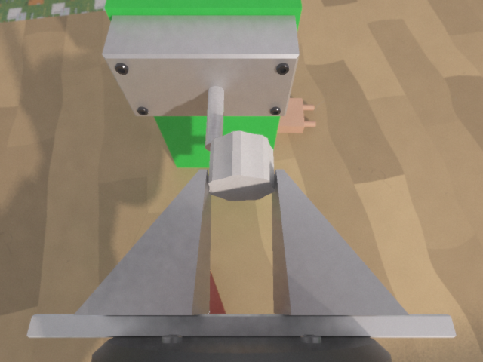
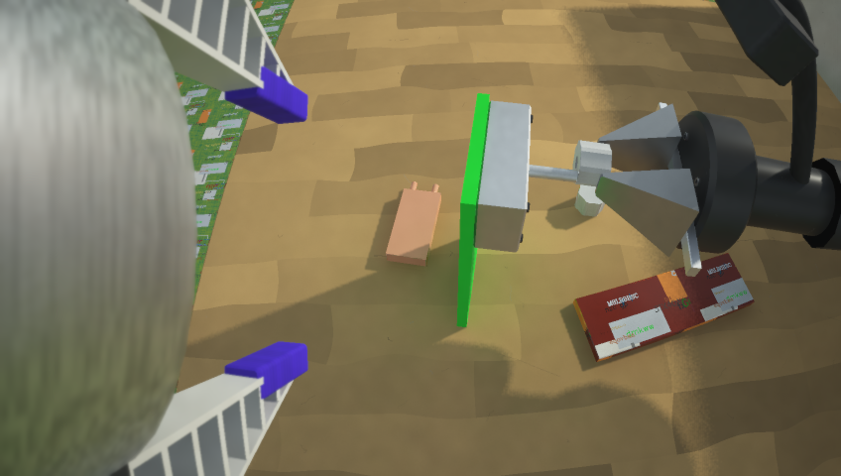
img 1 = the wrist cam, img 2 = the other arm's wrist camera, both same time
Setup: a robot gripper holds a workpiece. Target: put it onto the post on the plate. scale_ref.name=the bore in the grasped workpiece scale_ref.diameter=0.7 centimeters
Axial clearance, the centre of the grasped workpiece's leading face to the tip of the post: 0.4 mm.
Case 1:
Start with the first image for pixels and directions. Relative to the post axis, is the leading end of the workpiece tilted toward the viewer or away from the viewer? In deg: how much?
0 degrees
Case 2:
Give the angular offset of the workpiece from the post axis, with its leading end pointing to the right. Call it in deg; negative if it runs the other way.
0
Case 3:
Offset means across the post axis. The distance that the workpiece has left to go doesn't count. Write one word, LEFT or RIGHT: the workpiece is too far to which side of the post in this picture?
RIGHT
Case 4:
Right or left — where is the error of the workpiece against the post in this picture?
Right
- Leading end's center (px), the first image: [240, 148]
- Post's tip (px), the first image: [213, 147]
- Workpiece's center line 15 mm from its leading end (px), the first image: [240, 184]
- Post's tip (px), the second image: [576, 176]
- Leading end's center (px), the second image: [576, 162]
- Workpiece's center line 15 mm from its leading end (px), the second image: [602, 165]
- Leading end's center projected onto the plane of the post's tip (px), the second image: [575, 162]
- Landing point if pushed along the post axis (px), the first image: [240, 147]
